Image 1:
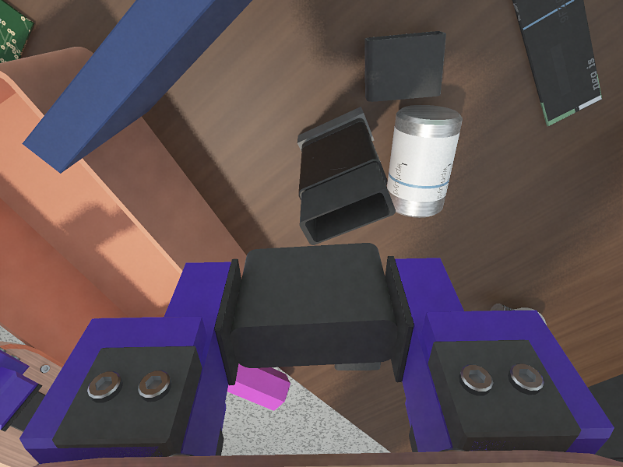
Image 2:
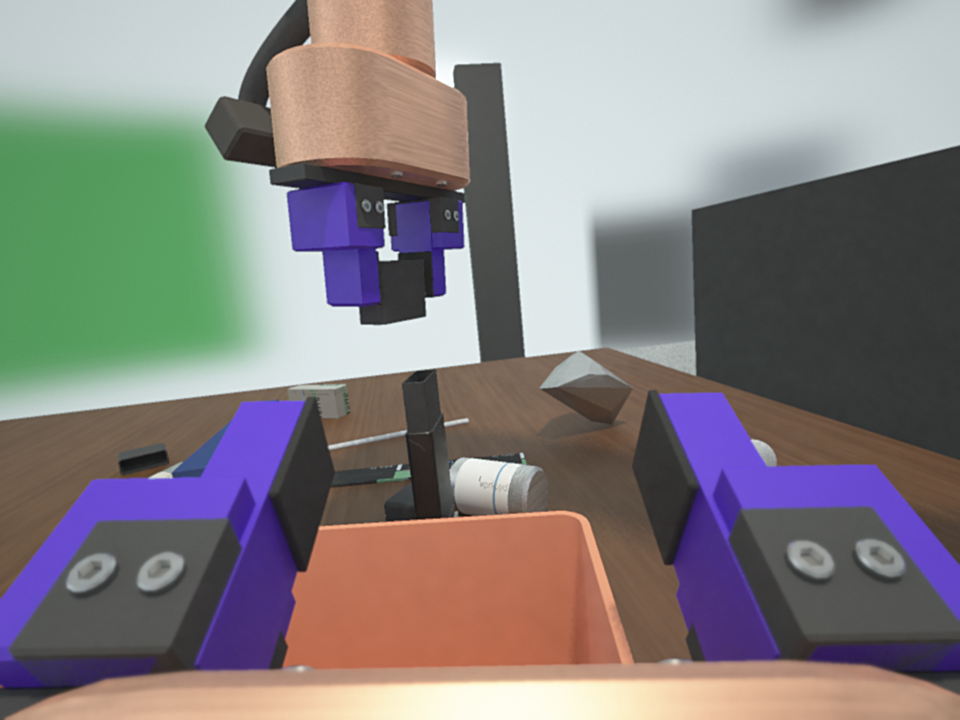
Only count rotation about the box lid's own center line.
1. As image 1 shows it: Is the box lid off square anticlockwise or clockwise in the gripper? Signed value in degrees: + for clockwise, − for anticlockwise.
-3
